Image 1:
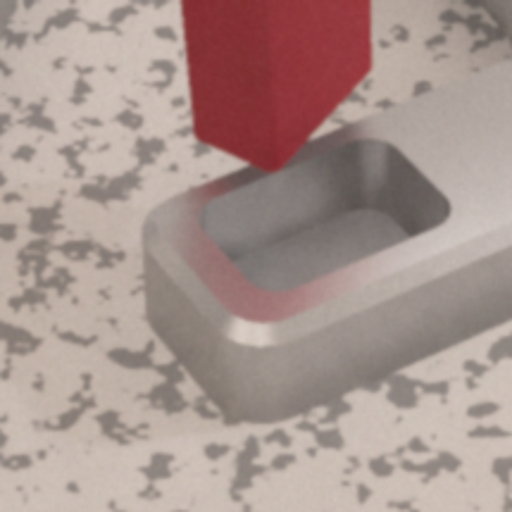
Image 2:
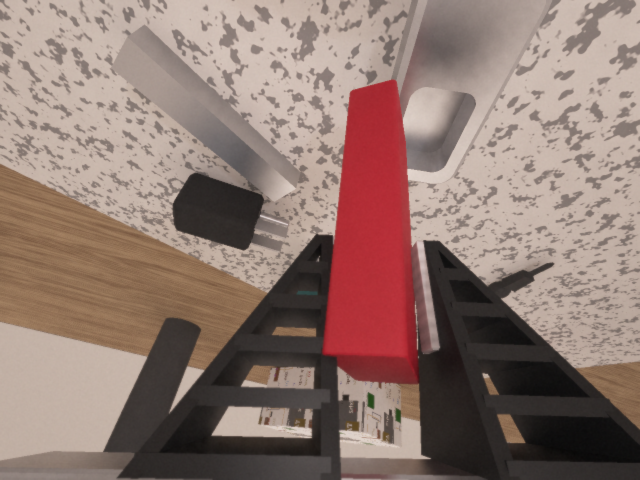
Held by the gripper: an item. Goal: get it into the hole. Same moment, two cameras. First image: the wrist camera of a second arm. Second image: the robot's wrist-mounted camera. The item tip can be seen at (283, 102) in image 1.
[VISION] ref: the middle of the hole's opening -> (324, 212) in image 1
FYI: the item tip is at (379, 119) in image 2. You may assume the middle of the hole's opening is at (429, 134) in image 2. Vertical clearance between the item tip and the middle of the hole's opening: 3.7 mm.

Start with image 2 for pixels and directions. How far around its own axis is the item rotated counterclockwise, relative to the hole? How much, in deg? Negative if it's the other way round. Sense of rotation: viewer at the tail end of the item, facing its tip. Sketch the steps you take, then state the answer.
Across its tip, its midline runs from (358, 124) to (401, 114)
Matched to the hole, that would run from (357, 116) to (401, 122)
So it's rolled about 24° counterclockwise
=> 24
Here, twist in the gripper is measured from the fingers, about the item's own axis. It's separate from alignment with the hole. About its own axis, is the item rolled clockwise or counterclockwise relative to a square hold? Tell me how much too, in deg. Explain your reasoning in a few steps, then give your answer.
Across its tip, its midline runs from (358, 124) to (401, 114)
Square in the fingers, that would run from (357, 116) to (401, 122)
So it's rolled about 24° counterclockwise
=> counterclockwise, 24°
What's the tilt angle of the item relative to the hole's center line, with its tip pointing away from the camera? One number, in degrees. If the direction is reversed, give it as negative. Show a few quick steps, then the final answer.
If it were straight, the item would be seen about 30° from end-on
It's seen about 36° from end-on
Its tail end leans 36 - 30 = 6° farther from the camera, so its tip points closer to the camera
=> -6
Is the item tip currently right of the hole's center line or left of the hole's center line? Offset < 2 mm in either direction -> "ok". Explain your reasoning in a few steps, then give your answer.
Tip at (379, 119), hole at (429, 134)
Gap along the axis ≈ 3.7 mm
Pushed straight in, it lands at (379, 113)
Its miss has a component of 48.7 px left
Scale that way ≈ 3.21 px/mm
Offset = 48.7 / 3.21 = 15.2 mm
=> left
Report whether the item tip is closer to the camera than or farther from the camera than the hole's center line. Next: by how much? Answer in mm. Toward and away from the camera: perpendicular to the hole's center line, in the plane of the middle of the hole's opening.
closer, 10.3 mm
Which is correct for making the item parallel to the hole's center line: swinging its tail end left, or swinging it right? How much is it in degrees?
0°
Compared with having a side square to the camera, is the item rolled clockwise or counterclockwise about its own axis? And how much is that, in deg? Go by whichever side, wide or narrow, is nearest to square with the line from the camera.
counterclockwise, 11°
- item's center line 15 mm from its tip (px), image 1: (278, 12)
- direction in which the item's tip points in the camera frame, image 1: [0.10, 0.53, 0.84]
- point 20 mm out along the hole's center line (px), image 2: (434, 173)
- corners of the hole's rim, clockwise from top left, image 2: (414, 85), (481, 95), (441, 174), (388, 165)
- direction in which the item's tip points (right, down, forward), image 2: [0.11, -0.83, 0.54]
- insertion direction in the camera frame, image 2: [0.14, -0.78, 0.61]
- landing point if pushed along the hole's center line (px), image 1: (283, 124)
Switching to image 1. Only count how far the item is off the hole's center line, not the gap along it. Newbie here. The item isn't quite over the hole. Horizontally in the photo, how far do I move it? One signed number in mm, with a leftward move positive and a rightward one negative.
-5.7 mm
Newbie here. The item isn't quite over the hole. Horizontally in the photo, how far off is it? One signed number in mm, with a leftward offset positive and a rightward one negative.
+5.7 mm
